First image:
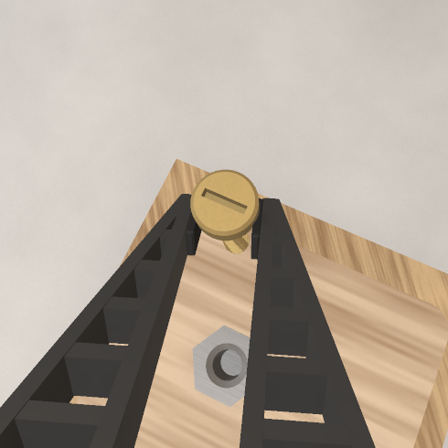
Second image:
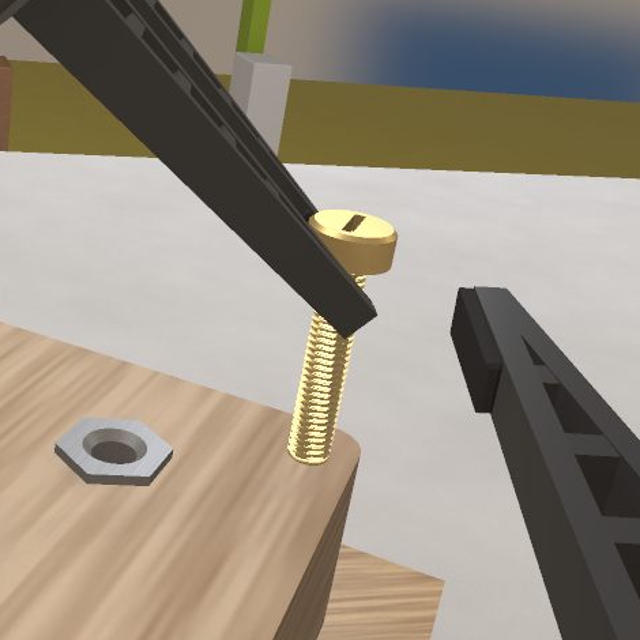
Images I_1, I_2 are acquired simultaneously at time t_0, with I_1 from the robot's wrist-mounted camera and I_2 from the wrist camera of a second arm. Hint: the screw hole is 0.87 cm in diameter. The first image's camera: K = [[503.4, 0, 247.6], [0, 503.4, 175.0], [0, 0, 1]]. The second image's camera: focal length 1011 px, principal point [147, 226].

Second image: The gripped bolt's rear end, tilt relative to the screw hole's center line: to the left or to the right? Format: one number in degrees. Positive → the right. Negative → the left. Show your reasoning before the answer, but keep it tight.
Tip at [307, 454]
30 mm back along its center line: [336, 308]
If it were straight, that would be at [336, 308]
The difference has a component of 0.1 px to the right
At about 5.76 px/mm, that's 0.1 / 5.76 = 0.0 mm
Its rear end leans asin(0.0 / 30) = 0° that way
Answer: 0

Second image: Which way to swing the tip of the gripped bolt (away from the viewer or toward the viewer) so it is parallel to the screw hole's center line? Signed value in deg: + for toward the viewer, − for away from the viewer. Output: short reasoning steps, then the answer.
If it were straight, the gripped bolt would be seen about 60° from end-on
It's seen about 59° from end-on
Its rear end leans 60 - 59 = 1° toward the viewer, so its tip points away from the viewer
Answer: 1

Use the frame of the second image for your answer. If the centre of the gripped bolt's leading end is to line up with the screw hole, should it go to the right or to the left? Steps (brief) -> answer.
Tip at [307, 454], screw hole at [114, 445]
Gap along the axis ≈ 3.9 mm
Pushed straight in, it lands at [304, 472]
Its miss has a component of 191.2 px to the right
Scale that way ≈ 5.35 px/mm
Offset = 191.2 / 5.35 = 35.7 mm
Answer: Left

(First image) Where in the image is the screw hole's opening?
[226, 365]

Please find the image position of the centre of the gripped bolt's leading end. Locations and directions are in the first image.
[236, 241]

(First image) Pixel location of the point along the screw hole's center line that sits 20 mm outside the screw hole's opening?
[220, 368]

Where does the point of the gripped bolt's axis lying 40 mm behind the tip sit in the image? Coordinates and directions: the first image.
[226, 208]

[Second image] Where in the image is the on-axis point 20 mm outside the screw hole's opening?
[126, 350]

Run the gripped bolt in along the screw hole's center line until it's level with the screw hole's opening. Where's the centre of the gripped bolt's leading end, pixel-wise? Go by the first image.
[237, 243]
